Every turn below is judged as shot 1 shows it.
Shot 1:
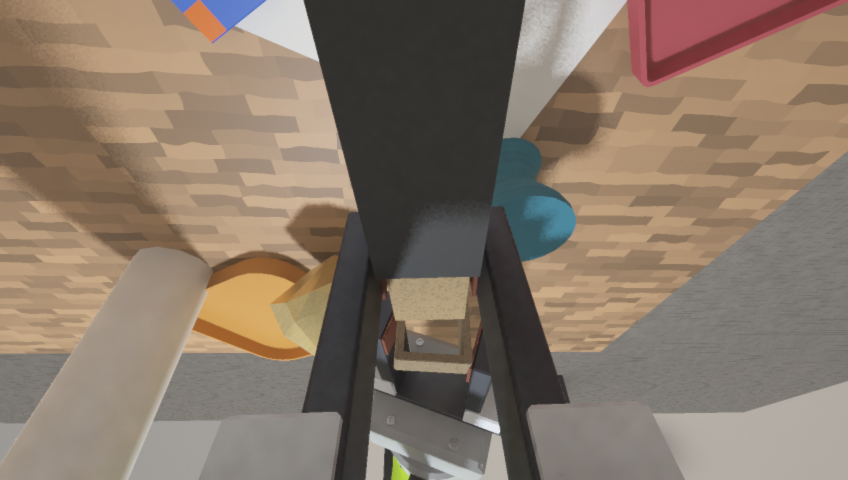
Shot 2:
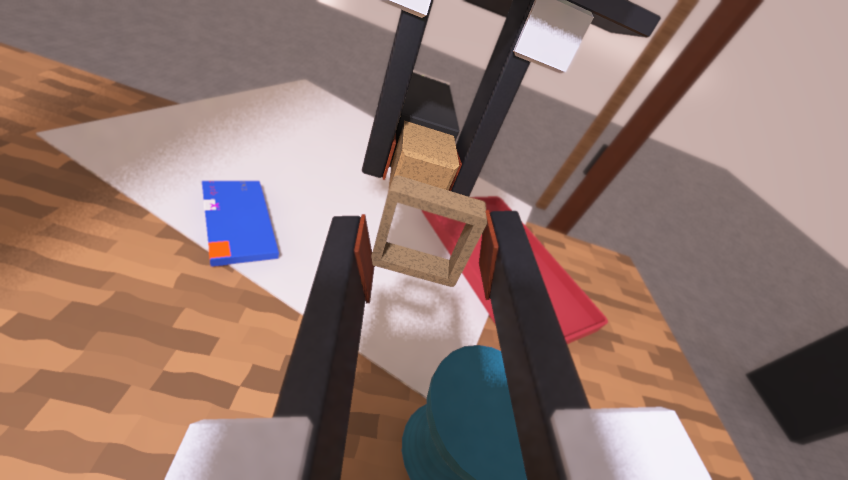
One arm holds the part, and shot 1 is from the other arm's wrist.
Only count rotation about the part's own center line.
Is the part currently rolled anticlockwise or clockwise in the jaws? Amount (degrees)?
18 deg anticlockwise
